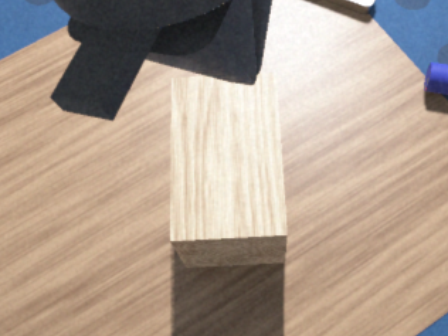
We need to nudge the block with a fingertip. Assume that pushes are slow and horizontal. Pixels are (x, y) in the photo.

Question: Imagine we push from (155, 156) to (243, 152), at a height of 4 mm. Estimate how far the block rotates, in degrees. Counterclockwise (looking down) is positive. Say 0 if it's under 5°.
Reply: -31

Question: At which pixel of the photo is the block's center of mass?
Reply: (230, 172)
